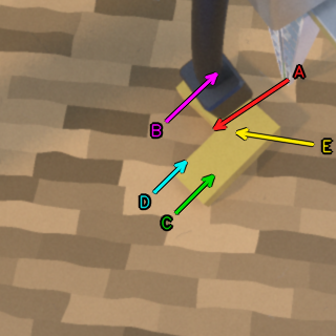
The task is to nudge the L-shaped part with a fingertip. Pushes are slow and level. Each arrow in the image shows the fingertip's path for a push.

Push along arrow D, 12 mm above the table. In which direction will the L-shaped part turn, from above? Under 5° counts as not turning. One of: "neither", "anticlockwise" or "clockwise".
neither
